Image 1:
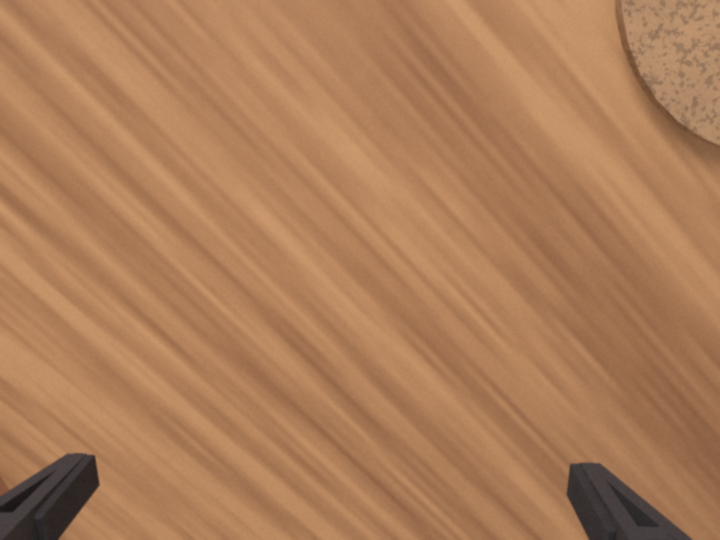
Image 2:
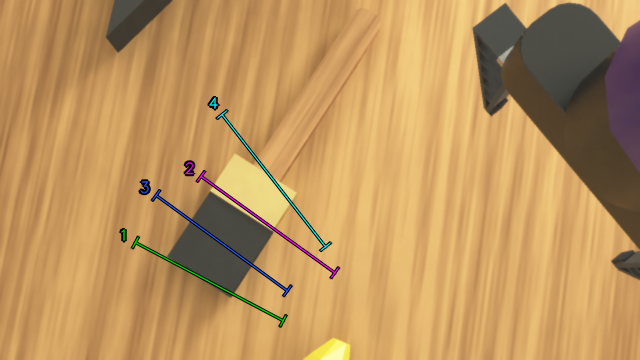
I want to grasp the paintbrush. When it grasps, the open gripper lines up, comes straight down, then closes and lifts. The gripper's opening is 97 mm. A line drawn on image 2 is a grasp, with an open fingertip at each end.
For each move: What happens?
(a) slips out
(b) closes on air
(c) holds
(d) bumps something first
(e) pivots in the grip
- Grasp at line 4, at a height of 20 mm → b
